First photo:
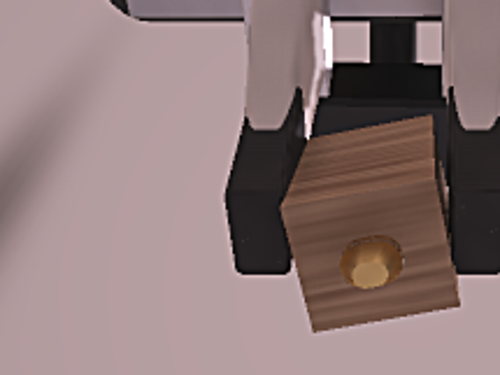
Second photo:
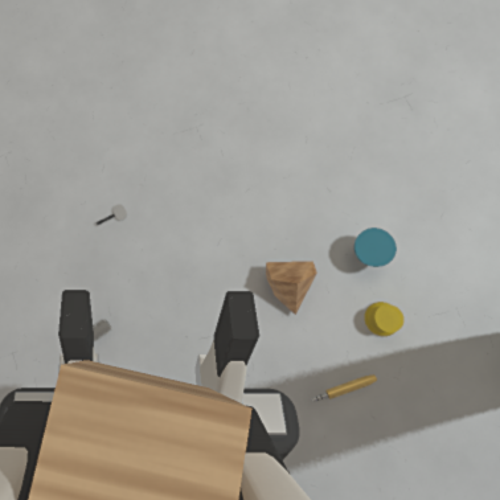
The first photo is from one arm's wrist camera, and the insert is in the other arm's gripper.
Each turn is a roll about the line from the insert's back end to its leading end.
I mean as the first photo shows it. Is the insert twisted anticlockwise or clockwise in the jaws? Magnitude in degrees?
Anticlockwise, 11 deg

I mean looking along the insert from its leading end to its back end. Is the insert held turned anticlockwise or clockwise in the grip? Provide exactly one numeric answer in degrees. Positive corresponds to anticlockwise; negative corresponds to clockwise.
11

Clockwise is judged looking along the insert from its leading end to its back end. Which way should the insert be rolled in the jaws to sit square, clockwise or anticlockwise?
Clockwise

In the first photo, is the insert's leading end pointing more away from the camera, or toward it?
Toward

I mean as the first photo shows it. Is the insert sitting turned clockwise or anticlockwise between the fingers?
Anticlockwise
